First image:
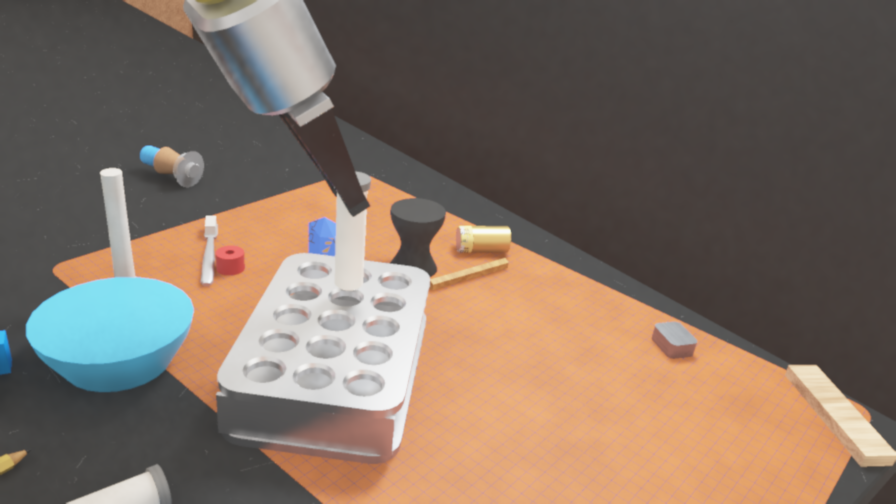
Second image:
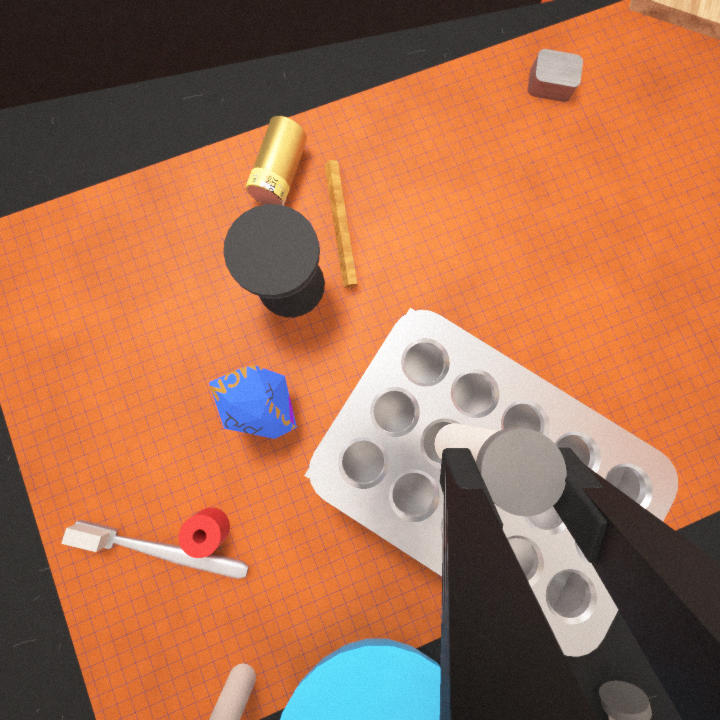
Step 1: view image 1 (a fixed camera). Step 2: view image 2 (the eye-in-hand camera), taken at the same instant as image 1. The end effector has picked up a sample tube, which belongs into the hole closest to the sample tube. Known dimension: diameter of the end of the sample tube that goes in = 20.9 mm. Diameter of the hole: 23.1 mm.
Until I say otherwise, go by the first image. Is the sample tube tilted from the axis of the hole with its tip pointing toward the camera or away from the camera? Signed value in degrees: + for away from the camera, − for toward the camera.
0
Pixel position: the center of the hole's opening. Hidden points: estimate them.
x=346, y=296
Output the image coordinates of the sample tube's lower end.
x=348, y=283
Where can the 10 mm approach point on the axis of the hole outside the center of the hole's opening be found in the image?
x=346, y=285
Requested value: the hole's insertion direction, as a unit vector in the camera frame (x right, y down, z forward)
[-0.10, 0.87, 0.48]
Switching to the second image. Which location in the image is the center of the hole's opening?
x=445, y=443
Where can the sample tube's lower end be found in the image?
x=454, y=444
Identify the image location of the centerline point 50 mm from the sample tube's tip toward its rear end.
x=486, y=456
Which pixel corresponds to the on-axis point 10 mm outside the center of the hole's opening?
x=449, y=445
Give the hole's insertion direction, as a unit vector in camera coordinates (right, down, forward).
[-0.02, 0.11, 0.99]
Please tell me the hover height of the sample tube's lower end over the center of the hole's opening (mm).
12.4 mm
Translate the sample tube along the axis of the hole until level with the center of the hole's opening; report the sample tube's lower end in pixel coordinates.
x=449, y=441
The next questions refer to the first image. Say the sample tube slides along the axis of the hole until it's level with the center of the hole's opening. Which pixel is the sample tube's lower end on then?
x=348, y=297
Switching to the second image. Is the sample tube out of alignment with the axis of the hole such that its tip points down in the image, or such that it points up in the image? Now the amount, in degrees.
0°
